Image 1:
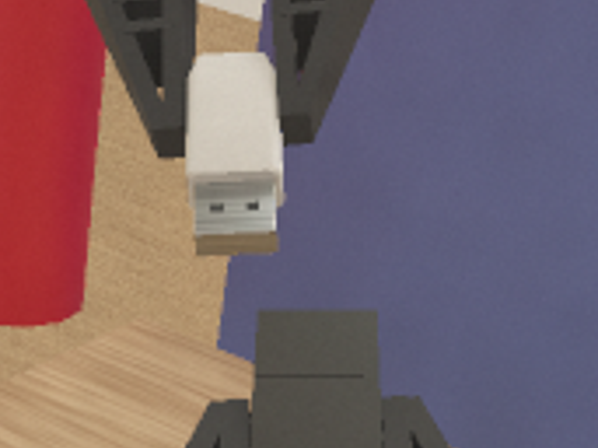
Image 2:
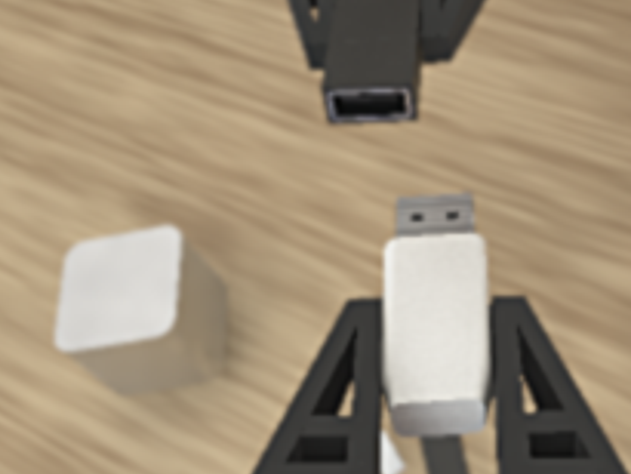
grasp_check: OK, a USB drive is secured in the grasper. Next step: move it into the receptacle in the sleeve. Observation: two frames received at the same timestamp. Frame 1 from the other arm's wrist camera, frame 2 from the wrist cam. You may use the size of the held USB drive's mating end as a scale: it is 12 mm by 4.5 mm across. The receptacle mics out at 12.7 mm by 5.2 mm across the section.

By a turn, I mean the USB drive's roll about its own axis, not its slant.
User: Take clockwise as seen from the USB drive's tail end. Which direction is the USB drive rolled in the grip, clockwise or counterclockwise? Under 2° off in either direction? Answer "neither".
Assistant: counterclockwise

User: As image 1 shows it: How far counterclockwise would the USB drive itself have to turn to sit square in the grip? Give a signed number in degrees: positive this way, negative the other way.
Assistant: 4

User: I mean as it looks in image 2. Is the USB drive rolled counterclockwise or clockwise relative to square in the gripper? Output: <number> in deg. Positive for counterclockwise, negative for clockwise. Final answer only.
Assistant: 4

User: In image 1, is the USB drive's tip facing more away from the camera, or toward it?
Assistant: toward
